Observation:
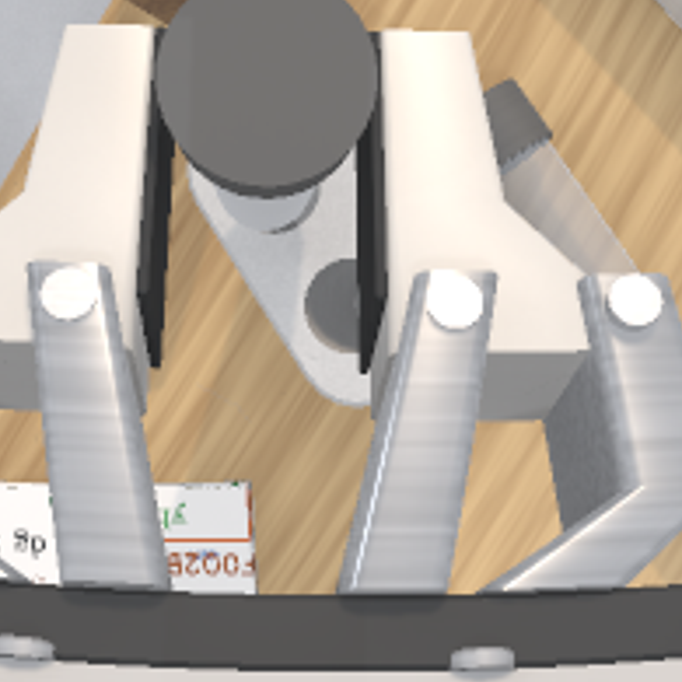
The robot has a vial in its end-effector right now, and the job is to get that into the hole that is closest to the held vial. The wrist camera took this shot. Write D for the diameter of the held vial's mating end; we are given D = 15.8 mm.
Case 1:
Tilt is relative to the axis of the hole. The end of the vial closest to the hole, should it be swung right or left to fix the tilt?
It should be swung right.
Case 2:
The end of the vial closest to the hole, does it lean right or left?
It leans left.
